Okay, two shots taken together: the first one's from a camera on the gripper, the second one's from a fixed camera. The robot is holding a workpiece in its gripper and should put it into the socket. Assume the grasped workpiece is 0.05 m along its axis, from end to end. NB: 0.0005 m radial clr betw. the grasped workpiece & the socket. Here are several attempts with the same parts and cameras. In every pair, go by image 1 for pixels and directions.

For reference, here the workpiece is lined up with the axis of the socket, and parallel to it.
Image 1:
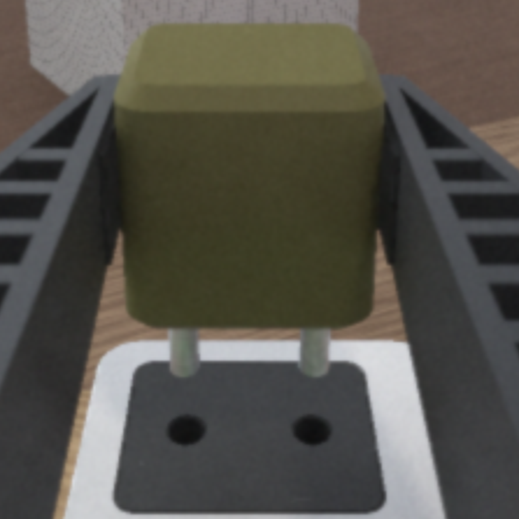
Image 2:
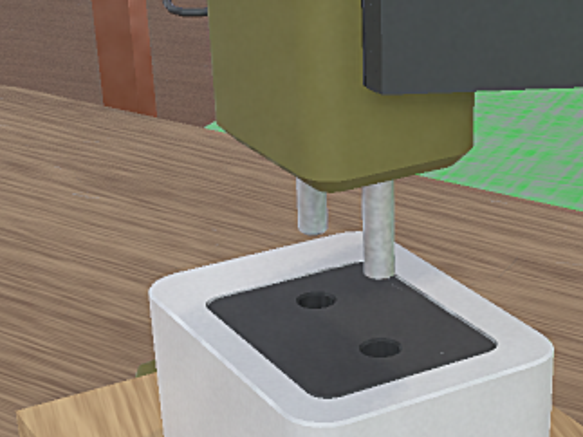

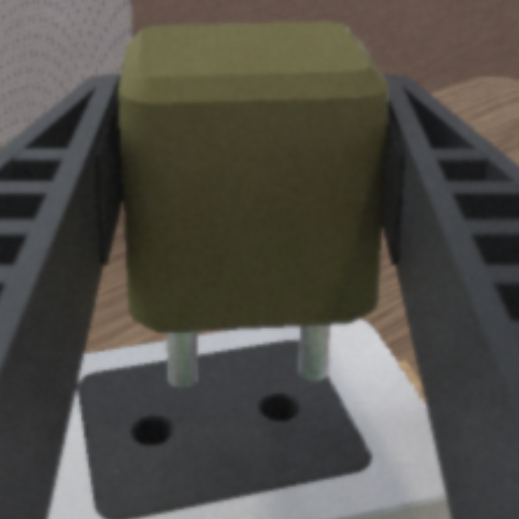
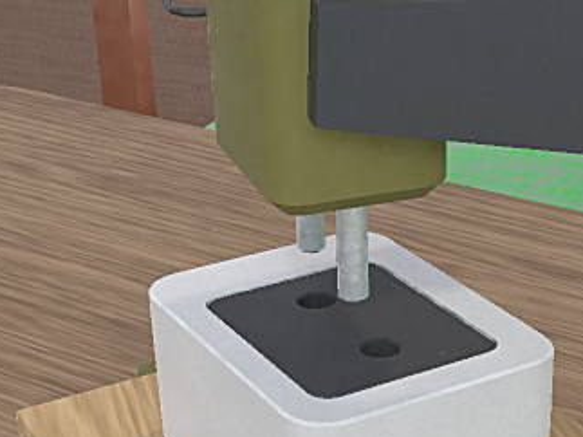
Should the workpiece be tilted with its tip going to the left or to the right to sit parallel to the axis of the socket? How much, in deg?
0°

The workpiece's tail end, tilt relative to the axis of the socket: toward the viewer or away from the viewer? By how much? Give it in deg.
0°

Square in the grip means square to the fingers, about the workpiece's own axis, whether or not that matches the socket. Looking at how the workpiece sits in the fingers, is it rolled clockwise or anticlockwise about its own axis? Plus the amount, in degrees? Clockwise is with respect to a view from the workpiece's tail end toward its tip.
anticlockwise, 5°
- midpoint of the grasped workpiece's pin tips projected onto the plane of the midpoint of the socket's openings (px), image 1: (248, 414)

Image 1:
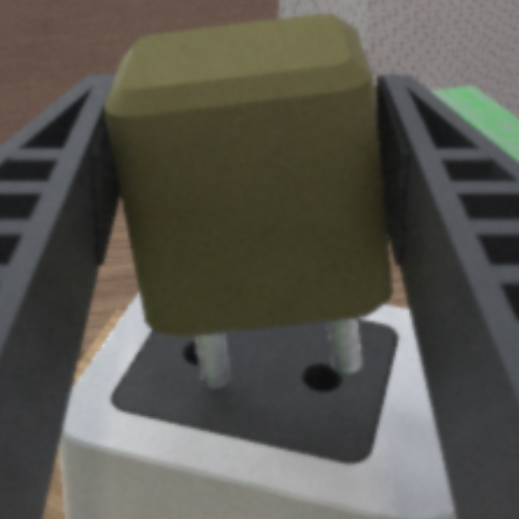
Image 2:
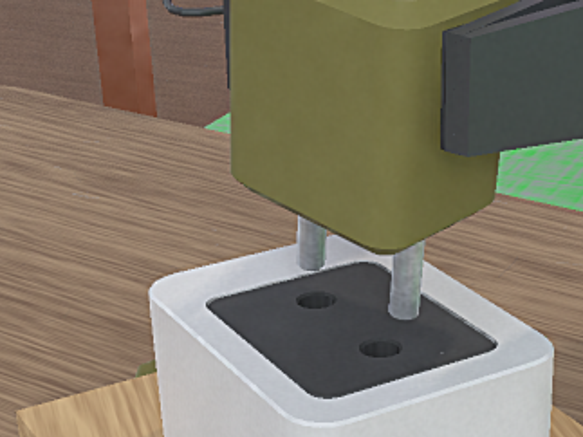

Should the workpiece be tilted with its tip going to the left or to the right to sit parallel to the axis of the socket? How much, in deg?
left, 8°

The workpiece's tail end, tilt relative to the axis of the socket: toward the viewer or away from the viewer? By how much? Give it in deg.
away, 2°

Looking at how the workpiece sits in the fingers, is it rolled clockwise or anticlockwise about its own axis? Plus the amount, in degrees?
0°
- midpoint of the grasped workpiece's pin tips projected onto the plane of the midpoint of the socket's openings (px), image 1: (281, 388)
